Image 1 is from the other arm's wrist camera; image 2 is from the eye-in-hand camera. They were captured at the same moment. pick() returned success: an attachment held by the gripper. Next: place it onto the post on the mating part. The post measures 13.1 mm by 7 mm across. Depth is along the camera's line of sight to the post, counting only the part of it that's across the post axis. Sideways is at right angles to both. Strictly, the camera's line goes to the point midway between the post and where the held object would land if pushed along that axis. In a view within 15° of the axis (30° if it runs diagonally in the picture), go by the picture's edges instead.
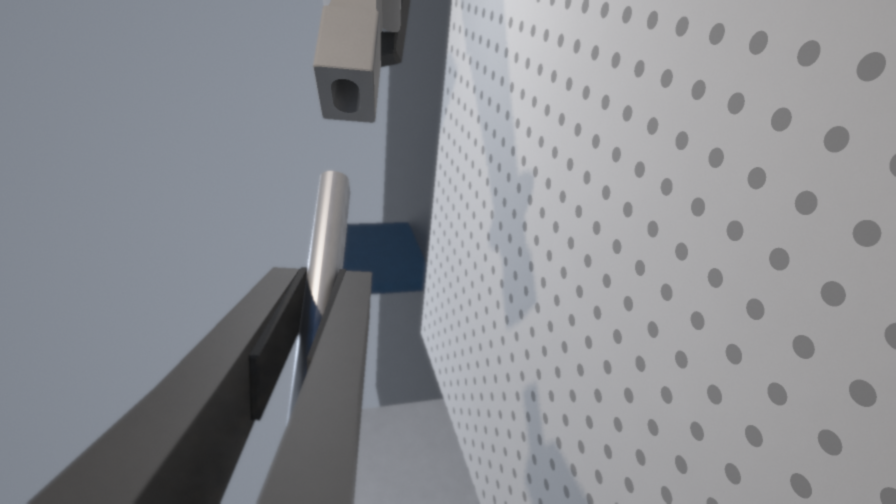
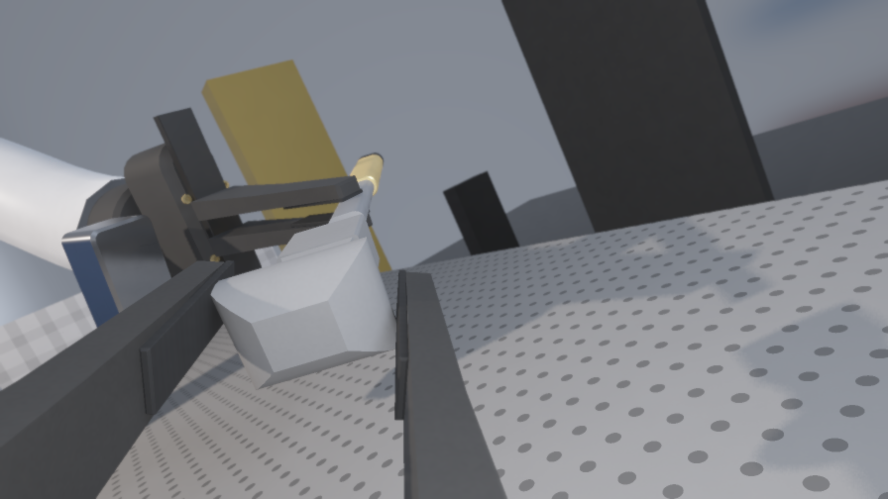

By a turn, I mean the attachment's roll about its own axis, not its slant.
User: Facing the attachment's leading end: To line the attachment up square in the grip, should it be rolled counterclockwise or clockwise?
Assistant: counterclockwise
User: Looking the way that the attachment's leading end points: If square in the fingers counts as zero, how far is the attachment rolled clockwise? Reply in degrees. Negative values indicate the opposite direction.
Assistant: -21
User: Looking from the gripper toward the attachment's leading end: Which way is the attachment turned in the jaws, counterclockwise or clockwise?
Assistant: counterclockwise
